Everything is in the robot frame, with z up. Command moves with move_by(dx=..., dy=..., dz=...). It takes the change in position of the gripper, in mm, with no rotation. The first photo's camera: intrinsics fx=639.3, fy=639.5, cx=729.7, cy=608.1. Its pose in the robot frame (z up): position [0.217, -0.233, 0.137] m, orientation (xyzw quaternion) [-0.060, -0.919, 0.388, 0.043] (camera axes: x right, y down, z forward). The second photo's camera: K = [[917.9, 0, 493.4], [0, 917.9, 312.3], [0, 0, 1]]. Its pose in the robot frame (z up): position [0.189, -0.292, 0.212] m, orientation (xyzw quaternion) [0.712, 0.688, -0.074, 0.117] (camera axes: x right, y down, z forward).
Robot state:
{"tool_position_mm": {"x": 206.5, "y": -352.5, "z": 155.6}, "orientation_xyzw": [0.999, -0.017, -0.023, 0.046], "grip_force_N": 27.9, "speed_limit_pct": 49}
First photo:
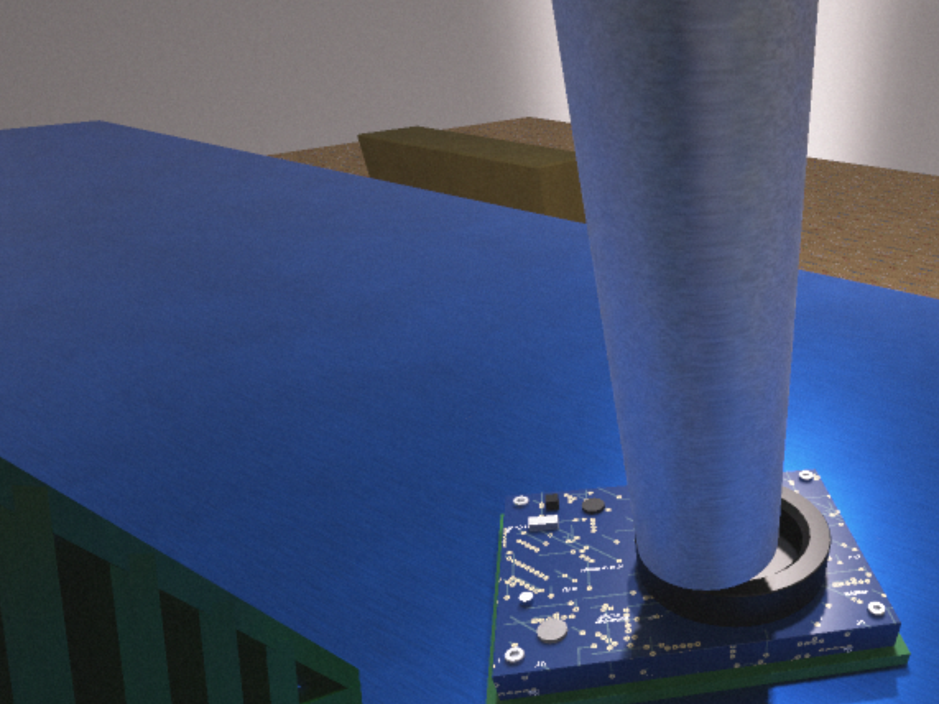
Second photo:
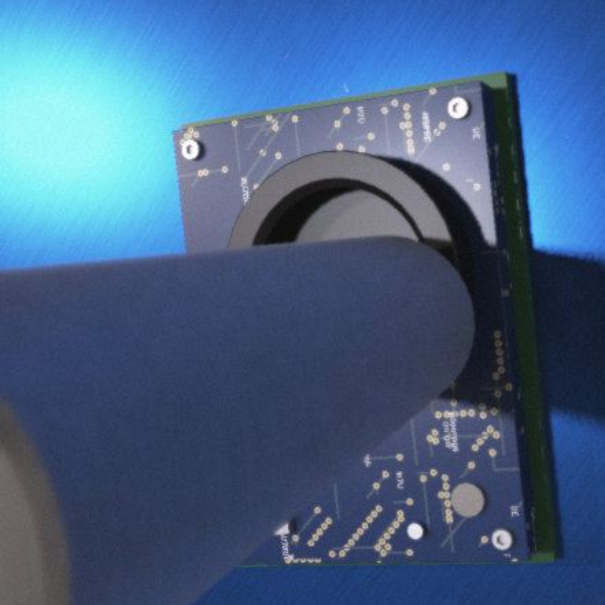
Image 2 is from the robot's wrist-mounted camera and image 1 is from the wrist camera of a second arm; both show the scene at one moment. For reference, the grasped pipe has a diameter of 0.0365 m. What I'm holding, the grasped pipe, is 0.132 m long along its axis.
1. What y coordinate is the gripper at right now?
-352.5 mm
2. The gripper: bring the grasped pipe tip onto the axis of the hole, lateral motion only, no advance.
move_by(dx=-9.4, dy=-15.6, dz=0.0)
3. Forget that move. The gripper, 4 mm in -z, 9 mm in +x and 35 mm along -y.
move_by(dx=9.0, dy=-35.0, dz=-4.0)
